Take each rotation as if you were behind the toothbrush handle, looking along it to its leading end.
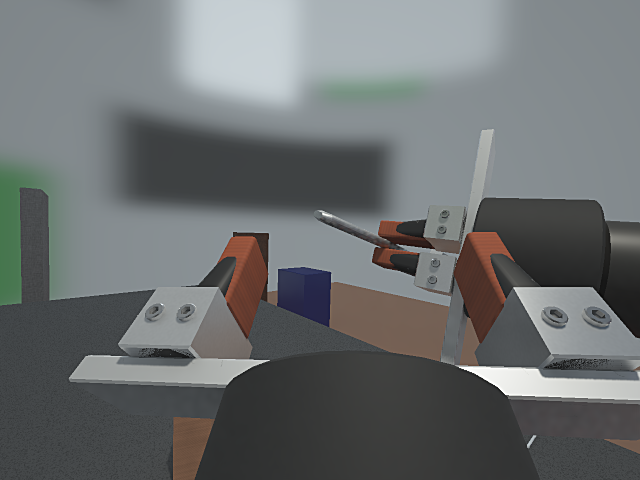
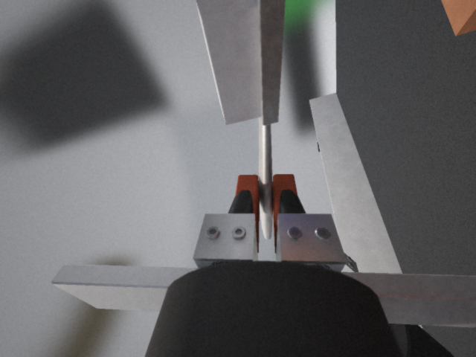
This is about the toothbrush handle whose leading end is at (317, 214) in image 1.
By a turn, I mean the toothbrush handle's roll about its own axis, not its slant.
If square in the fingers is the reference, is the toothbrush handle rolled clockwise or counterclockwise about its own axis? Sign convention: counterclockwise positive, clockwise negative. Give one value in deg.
+16
